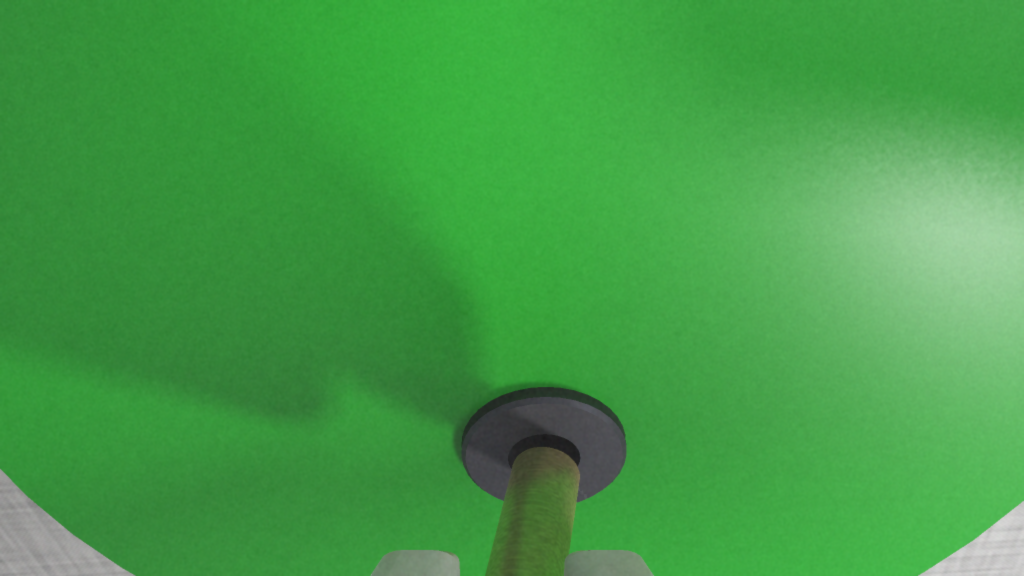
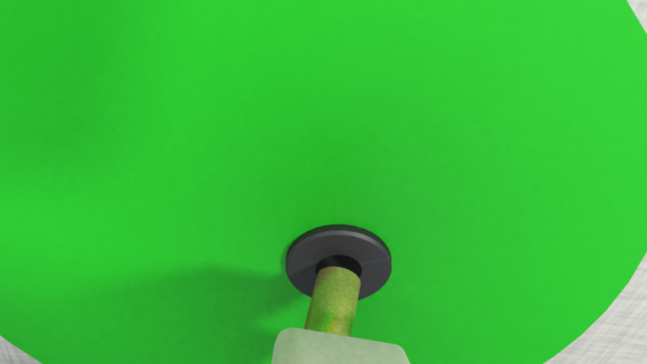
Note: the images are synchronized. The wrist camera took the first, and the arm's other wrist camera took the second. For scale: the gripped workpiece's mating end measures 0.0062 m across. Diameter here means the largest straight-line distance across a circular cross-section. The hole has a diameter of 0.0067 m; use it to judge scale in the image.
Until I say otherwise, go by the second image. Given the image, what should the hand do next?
Swing the gripped workpiece's rear end 11 degrees right and 7 degrees towards the camera, pivoting on its tip. Then push it straight in.
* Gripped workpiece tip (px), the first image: (545, 473)
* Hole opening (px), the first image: (544, 458)
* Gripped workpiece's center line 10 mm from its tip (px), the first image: (529, 558)
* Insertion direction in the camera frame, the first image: [0.00, -0.61, 0.79]
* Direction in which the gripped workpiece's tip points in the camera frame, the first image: [0.17, -0.48, 0.86]
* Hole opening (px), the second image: (338, 270)
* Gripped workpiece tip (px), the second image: (338, 279)
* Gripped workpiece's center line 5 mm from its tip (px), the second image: (331, 311)
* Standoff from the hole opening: 1.7 mm
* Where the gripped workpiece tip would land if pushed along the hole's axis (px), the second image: (338, 270)
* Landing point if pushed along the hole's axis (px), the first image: (545, 458)
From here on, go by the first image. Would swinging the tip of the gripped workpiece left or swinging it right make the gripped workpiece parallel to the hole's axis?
Left
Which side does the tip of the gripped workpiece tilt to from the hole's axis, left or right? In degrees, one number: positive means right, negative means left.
9
